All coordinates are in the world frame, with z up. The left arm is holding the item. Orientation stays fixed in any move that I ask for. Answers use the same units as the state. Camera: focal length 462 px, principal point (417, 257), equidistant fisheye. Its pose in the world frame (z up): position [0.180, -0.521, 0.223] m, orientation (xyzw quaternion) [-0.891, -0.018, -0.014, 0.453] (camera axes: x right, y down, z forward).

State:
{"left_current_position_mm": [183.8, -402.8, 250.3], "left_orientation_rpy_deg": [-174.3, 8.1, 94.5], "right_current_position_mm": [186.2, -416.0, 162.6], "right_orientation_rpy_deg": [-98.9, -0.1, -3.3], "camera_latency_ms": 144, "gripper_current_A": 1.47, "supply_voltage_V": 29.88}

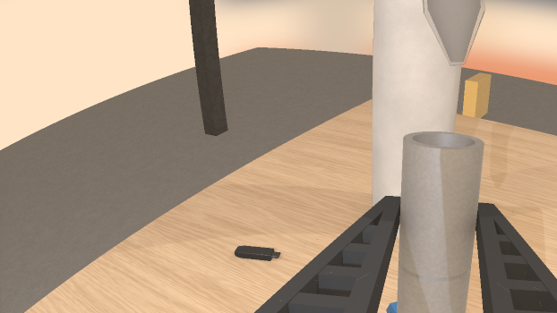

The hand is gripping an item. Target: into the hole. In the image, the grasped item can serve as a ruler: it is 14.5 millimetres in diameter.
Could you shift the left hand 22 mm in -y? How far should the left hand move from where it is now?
[0.0, -22.0, 0.0]
